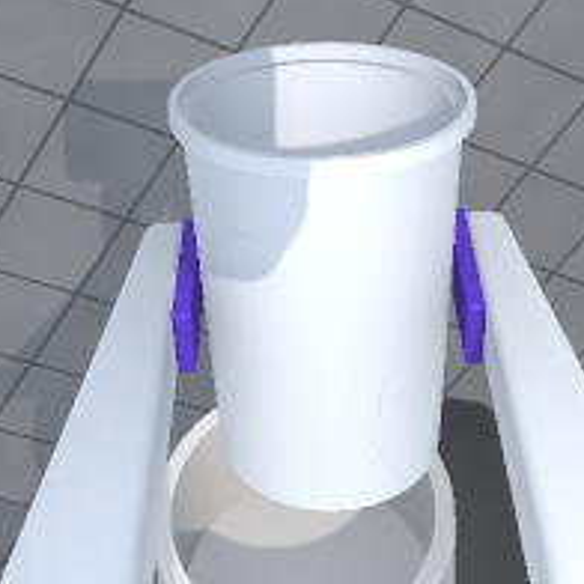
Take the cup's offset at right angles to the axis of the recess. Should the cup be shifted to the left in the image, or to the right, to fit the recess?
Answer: It should be shifted to the left.
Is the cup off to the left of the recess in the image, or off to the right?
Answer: It's off to the right.
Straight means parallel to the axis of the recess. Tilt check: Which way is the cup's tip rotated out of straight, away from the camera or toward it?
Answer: The tip is rotated 12.6° toward the camera.
